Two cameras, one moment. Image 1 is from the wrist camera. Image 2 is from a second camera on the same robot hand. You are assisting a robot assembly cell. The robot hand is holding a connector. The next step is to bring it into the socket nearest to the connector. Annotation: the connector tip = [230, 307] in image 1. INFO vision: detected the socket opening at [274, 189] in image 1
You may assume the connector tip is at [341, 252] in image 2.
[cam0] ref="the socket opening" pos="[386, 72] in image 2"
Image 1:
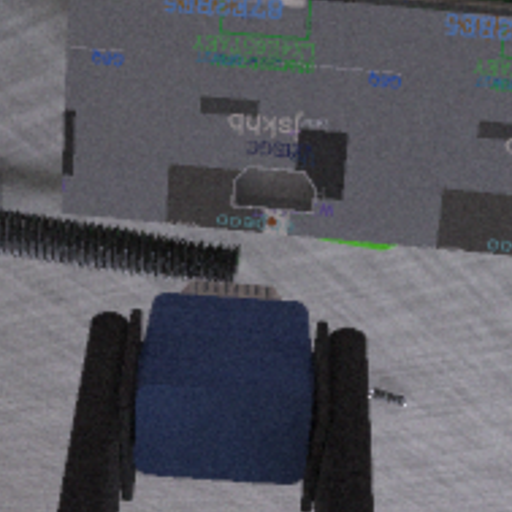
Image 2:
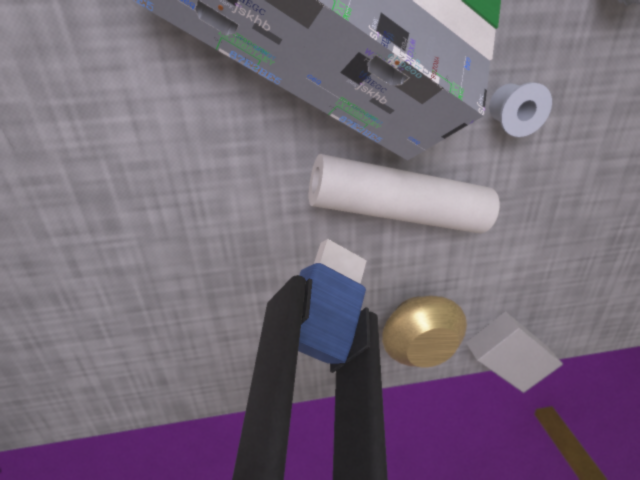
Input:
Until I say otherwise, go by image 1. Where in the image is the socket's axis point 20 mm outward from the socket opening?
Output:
[265, 214]
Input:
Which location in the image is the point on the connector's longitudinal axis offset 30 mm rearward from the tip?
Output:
[223, 417]
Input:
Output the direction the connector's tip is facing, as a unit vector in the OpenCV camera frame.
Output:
[0.04, -0.30, 0.95]
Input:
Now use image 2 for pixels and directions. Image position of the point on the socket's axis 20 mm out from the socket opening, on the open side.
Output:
[376, 112]
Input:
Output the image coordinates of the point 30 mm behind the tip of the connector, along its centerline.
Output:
[315, 338]
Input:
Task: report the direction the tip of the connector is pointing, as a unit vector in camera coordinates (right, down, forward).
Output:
[0.28, -0.85, 0.45]
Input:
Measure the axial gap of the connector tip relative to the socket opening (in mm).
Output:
77.4 mm
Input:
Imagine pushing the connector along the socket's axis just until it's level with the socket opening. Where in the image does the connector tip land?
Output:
[383, 75]
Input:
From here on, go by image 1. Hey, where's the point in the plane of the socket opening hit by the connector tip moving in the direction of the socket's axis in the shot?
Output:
[274, 180]
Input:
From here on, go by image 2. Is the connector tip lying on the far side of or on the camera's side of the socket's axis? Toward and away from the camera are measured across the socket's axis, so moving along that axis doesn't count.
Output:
Far side
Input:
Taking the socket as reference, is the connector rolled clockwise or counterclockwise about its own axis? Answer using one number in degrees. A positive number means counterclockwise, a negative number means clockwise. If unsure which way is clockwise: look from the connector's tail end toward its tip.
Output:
0
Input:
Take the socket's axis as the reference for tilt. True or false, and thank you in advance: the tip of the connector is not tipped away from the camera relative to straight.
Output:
False
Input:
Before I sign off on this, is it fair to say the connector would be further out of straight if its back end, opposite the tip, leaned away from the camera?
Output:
No
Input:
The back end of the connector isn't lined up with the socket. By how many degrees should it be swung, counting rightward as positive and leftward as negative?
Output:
+3°
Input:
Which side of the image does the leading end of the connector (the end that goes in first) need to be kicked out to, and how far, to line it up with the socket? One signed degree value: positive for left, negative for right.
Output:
3°
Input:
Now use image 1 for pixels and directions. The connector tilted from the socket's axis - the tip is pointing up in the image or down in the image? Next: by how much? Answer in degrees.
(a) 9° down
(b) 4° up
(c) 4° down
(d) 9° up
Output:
b
